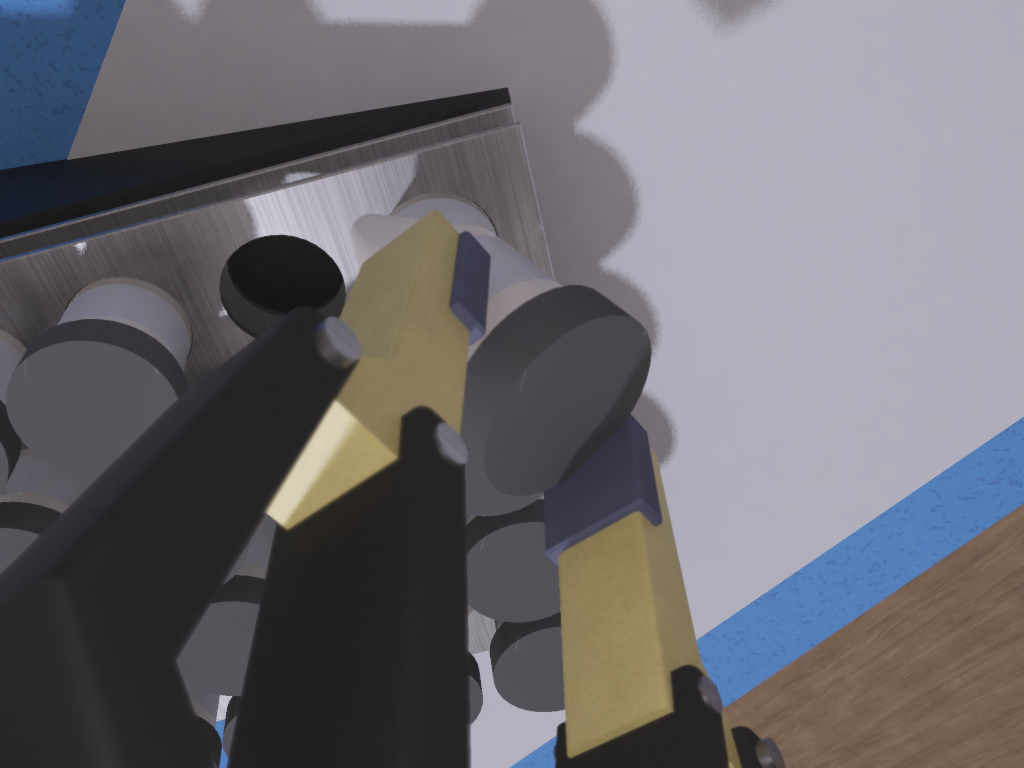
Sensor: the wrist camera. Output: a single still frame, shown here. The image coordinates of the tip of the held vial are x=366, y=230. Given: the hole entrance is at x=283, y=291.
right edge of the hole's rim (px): x=345, y=298
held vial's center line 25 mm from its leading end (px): x=446, y=300
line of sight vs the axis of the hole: 27°
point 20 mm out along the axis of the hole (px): x=276, y=336
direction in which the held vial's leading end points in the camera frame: [-0.62, -0.55, 0.56]
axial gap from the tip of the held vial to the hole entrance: 33 mm
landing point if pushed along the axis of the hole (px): x=365, y=167
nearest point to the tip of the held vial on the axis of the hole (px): x=271, y=369

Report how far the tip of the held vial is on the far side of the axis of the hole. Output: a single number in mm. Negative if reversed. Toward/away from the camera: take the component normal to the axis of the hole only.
-31

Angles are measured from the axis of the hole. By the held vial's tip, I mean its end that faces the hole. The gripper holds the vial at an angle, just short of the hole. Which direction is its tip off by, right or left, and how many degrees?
Left, 32 degrees

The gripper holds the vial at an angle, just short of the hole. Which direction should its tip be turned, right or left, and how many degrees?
Right, 32 degrees

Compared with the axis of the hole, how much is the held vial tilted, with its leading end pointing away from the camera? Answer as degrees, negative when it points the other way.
-5
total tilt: 32°
